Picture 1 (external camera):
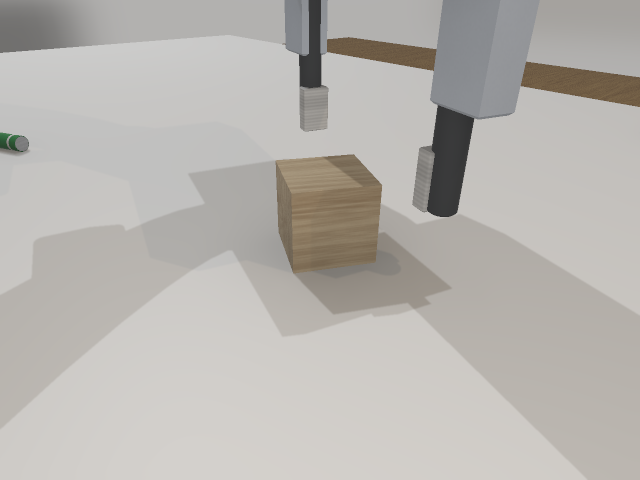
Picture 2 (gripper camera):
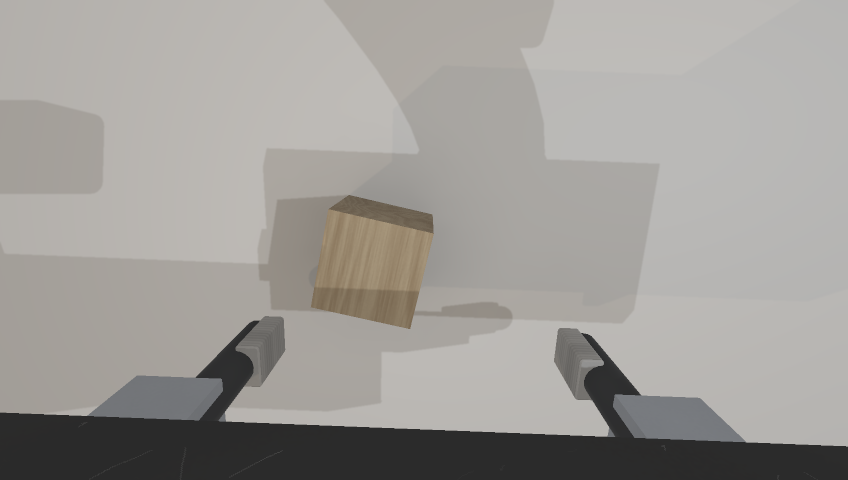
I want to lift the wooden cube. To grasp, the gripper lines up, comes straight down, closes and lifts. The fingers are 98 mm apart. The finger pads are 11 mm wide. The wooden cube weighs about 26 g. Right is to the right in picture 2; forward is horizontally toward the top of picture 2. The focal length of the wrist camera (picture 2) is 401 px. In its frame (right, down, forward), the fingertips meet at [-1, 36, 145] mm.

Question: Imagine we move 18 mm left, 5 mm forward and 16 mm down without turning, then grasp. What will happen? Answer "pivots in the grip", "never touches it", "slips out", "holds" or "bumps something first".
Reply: slips out

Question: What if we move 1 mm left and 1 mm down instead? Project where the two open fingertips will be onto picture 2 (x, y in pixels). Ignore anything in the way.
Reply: [283, 332] and [552, 343]

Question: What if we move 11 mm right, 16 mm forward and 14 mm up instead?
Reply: [299, 309] and [606, 321]

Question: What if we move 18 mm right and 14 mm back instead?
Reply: [335, 368] and [600, 378]

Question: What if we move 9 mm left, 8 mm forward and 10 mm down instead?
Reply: [268, 302] and [525, 312]

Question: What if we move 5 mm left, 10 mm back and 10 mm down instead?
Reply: [284, 346] and [533, 356]

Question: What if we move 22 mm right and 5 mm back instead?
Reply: [347, 347] and [616, 358]

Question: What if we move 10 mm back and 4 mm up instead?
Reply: [283, 366] and [556, 377]
